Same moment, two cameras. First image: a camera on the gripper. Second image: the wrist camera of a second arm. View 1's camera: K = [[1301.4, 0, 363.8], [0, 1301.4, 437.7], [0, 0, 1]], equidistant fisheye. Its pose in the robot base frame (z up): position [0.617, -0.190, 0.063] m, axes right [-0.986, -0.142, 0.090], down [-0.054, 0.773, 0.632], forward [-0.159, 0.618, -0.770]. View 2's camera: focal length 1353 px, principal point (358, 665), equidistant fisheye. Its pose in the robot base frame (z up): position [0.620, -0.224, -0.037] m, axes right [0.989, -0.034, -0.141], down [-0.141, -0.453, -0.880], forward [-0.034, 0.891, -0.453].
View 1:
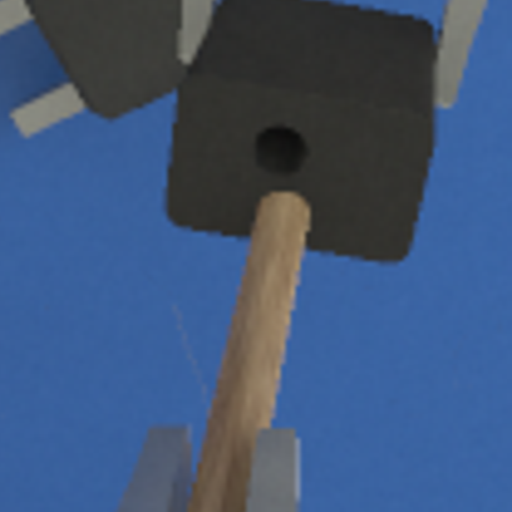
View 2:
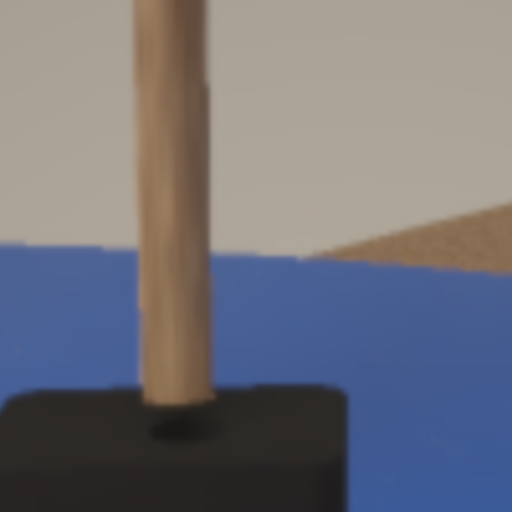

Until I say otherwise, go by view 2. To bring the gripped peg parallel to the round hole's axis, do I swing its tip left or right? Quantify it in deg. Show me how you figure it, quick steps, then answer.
Tip at (178, 396)
30 mm back along its center line: (170, 22)
If it were straight, that would be at (163, 21)
The difference has a component of 6.9 px right
At about 13.21 px/mm, that's 6.9 / 13.21 = 0.5 mm
Its tail end leans asin(0.5 / 30) = 1° that way, so its tip points left
=> right, 1°

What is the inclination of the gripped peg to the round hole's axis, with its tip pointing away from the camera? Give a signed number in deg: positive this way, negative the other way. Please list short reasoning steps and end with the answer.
If it were straight, the gripped peg would be seen about 73° from end-on
It's seen about 79° from end-on
Its tail end leans 79 - 73 = 6° away from the camera, so its tip points towards the camera
=> -6

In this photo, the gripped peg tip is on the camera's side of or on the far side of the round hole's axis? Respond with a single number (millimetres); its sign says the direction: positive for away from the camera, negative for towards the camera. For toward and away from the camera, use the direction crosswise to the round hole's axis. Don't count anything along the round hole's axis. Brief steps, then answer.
View 2: tip at (178, 396), round hole at (187, 429)
View 1: tip at (284, 212), round hole at (279, 151)
Let g be the gap along the axis, d the offset away from view 2's camera, and s the offset to the right in view 2
s ≈ -0.6 mm
In view 2 it looks 2.7 mm out along the axis: 0.95 g + 0.31 d = 2.7
In view 1 it looks 6.6 mm out along the axis: 0.42 g + 0.89 d + 0.19 s = 6.6
Solving: g = 0.4 mm, d = 7.3 mm
=> 7.3
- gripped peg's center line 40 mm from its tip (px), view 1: (232, 457)
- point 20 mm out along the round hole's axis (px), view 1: (258, 235)
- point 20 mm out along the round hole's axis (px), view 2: (176, 166)
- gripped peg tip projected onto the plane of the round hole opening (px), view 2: (178, 401)
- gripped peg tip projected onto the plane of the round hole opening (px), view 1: (284, 211)

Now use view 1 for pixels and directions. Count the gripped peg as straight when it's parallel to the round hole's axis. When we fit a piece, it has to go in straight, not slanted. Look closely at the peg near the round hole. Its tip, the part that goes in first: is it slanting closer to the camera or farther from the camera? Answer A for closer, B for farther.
A

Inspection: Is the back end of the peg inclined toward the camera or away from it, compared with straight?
The back end is inclined 6° away from the camera.
